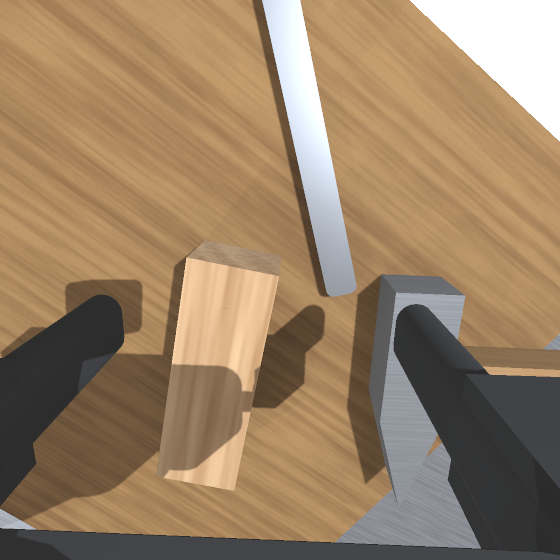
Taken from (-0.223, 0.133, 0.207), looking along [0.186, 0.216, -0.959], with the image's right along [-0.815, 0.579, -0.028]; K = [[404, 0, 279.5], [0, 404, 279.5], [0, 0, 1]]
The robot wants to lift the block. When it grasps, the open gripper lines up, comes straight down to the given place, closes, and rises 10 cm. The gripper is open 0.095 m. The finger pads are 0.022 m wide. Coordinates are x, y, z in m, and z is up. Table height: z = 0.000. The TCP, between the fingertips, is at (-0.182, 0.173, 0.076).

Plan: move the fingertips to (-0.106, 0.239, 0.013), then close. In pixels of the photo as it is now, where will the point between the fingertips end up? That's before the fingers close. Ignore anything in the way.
(229, 442)

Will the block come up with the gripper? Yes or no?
Yes

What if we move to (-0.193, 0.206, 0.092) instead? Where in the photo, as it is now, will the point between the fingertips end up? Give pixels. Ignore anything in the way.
(343, 407)

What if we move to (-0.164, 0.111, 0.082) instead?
(93, 214)
